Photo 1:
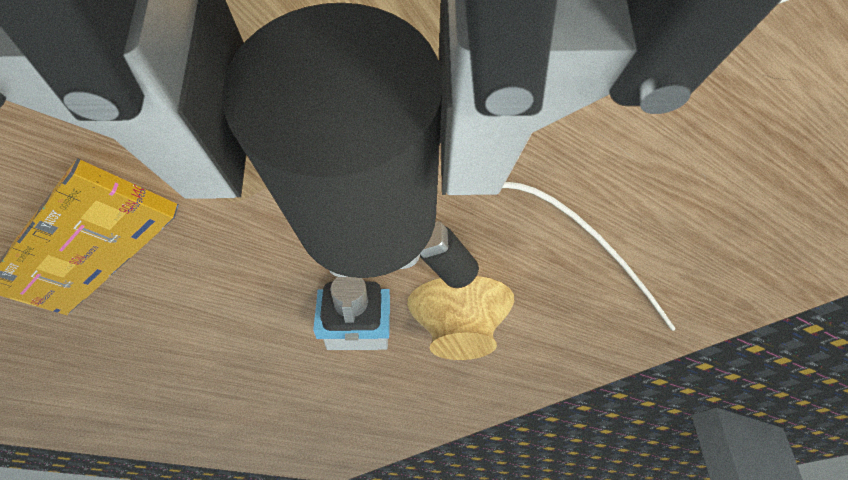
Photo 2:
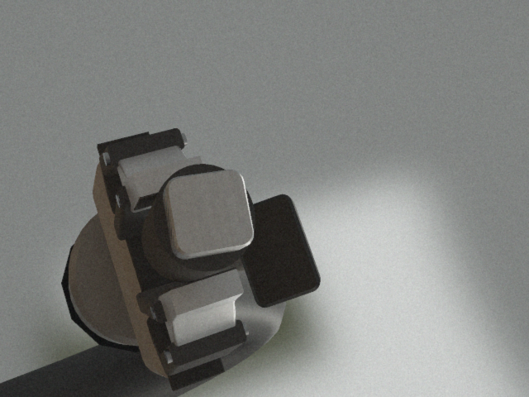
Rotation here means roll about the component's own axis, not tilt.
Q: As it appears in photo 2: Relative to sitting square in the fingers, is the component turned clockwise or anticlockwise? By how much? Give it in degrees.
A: 8° clockwise
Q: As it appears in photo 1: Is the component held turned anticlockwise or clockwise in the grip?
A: Anticlockwise
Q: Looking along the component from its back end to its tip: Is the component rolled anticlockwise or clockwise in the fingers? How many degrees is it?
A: 8° anticlockwise
